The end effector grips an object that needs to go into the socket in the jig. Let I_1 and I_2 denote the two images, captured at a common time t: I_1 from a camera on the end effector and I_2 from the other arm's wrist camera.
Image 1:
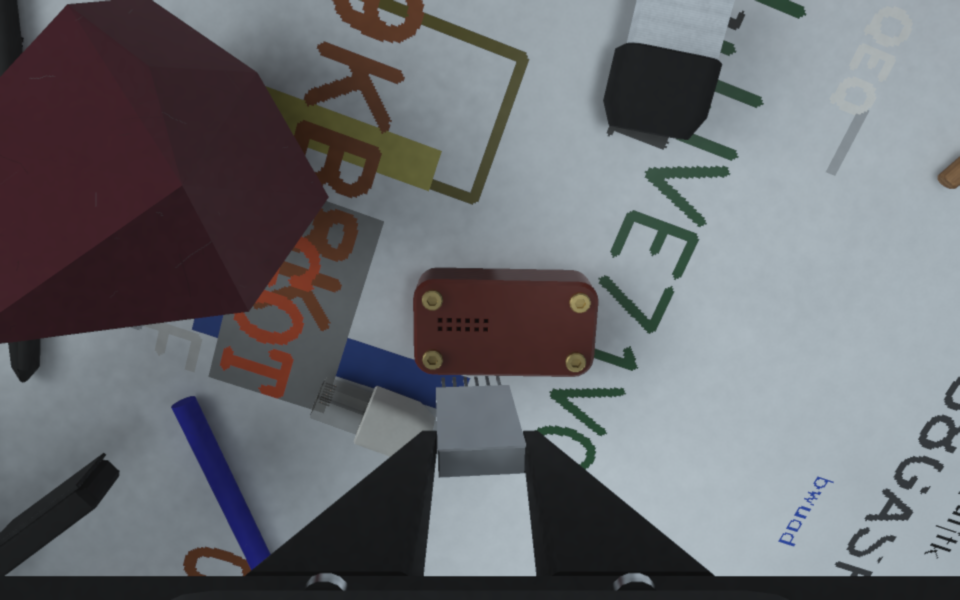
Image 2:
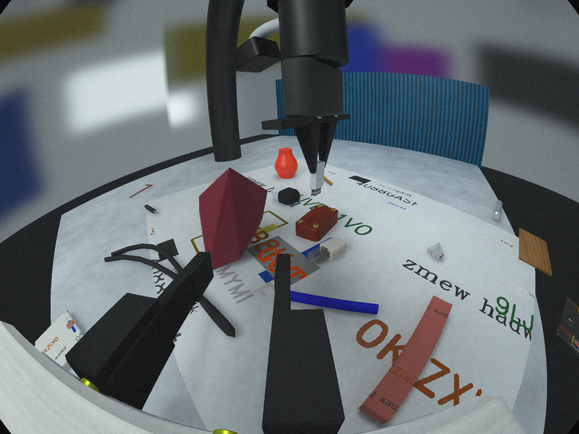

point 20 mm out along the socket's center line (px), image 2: [311, 202]
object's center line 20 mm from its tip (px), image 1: [477, 428]
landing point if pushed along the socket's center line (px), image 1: [472, 339]
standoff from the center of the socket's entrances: 2.86 cm
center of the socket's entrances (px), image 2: [311, 220]
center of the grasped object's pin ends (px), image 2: [316, 194]
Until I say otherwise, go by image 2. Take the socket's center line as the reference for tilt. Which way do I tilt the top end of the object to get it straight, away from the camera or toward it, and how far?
Toward the camera, 3 degrees
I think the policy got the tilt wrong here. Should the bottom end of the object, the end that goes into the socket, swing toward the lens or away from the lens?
away
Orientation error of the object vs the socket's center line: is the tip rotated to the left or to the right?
left
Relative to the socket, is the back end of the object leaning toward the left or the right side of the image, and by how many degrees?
Toward the right side, 4 degrees
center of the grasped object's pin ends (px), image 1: [470, 382]
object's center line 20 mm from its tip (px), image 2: [317, 174]
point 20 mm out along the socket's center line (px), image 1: [460, 352]
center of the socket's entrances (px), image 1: [463, 325]
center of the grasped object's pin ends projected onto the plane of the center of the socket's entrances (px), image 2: [315, 220]
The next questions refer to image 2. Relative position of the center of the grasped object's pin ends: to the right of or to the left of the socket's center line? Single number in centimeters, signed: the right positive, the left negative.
0.49
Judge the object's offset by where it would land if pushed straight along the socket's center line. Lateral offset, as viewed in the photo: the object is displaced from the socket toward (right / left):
Right
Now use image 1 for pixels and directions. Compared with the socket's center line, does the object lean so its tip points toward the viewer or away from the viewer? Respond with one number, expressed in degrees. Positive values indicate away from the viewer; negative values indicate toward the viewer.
-2
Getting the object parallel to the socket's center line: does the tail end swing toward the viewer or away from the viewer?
toward
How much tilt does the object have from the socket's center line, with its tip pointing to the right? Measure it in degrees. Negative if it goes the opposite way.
-5
